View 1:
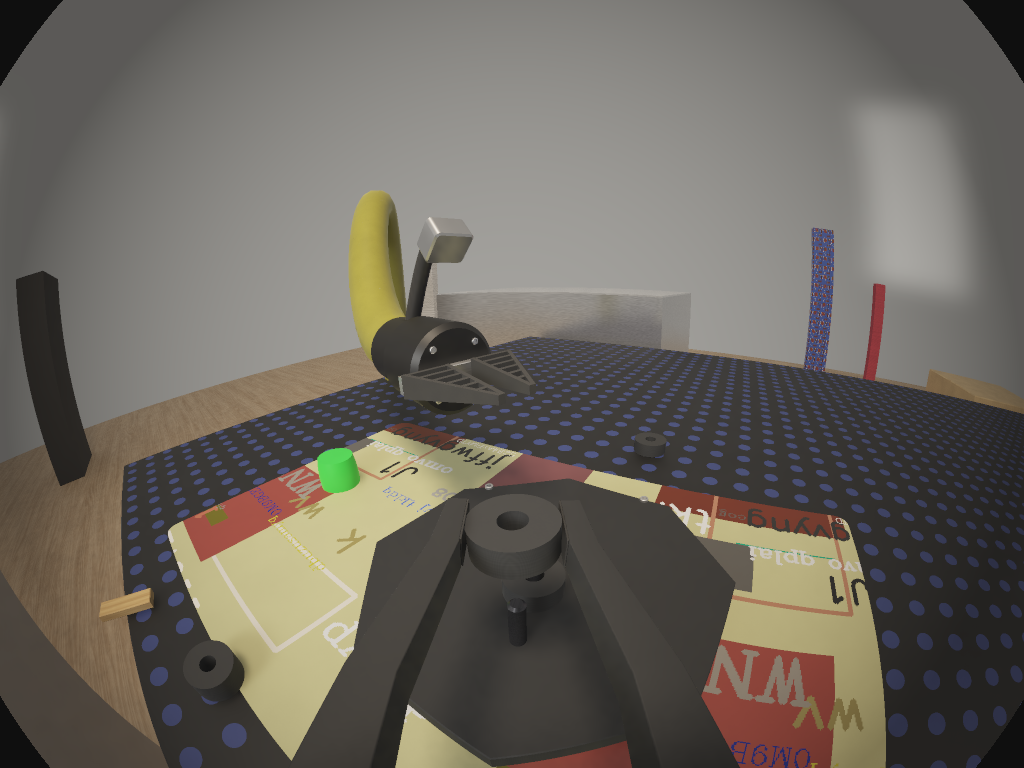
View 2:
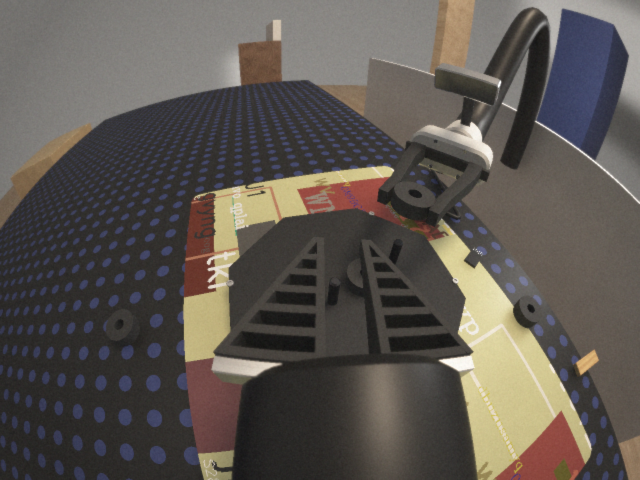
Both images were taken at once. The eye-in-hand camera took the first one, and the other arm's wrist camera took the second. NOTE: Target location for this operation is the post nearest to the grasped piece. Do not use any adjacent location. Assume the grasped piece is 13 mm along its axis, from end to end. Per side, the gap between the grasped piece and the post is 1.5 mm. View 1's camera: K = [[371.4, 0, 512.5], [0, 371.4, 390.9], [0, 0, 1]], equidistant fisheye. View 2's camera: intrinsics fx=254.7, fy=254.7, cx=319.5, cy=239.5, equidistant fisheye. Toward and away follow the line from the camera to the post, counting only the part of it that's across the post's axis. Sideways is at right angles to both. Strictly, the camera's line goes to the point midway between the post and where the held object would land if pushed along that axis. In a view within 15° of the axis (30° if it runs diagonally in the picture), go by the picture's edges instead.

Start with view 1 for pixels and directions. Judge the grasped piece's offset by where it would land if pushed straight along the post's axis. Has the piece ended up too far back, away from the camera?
No
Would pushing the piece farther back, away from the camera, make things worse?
No
